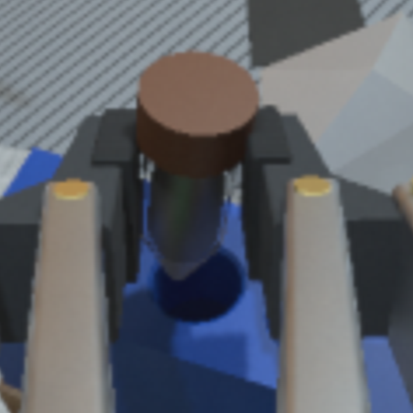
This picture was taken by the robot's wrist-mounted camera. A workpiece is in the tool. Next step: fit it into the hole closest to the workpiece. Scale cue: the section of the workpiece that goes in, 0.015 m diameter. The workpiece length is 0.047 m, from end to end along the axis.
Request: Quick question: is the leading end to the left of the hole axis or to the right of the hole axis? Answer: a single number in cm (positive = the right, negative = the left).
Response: -0.3

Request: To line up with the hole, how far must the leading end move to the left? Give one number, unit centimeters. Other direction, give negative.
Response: -0.3

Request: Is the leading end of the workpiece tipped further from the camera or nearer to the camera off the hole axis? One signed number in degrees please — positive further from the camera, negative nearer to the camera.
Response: -1

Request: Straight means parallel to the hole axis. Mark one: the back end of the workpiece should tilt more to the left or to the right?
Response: left

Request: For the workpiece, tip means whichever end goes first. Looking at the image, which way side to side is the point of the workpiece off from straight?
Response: Left

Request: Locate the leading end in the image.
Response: (177, 271)

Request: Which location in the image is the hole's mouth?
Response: (196, 281)

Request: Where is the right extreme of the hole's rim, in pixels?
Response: (241, 277)

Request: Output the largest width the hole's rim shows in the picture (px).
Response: 90 px

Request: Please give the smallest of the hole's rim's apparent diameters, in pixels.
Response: 75 px

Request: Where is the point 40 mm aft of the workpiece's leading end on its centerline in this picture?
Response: (194, 123)

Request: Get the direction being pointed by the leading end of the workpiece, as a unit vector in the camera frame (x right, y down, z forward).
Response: [-0.09, 0.69, 0.71]

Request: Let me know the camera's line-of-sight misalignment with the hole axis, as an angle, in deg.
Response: 32°

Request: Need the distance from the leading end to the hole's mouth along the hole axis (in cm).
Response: 0.4 cm

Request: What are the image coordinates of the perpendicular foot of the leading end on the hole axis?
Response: (196, 271)

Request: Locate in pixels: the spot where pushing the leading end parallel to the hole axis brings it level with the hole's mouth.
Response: (178, 282)
